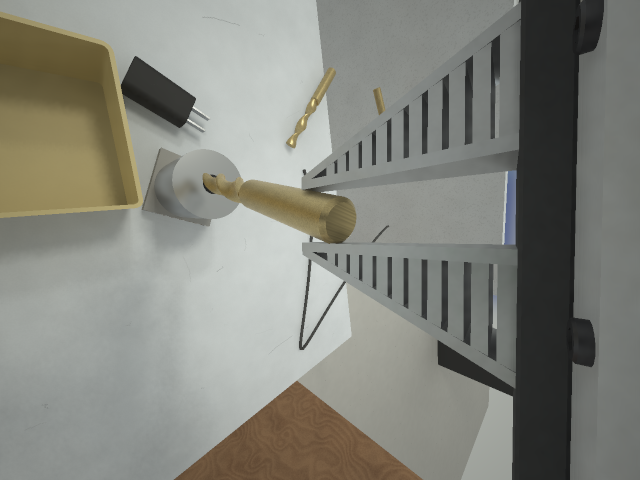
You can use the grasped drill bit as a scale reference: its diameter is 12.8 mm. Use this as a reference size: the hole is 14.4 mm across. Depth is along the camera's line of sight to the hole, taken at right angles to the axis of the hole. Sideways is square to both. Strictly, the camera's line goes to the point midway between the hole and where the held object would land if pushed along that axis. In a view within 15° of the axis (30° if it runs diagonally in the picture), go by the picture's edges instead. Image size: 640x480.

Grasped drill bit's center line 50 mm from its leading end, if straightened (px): x=246, y=172
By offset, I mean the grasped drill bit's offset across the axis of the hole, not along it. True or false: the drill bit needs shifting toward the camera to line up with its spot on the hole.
False
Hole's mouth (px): x=213, y=184
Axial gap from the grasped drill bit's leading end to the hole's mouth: 18.6 mm
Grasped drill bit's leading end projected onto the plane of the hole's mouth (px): x=200, y=183
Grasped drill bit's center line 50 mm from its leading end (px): x=234, y=188
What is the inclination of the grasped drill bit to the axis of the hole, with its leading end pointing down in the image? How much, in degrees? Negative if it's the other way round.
-7.6
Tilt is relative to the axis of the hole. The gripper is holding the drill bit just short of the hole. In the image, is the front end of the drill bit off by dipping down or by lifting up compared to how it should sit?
up
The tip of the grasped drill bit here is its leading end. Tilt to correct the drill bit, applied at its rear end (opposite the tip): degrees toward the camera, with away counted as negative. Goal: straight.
-9.6°
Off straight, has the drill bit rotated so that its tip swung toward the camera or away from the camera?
Away from the camera
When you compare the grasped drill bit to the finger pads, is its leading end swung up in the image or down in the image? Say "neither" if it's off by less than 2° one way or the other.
Up
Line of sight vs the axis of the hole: 21.5°
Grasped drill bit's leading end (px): x=210, y=181
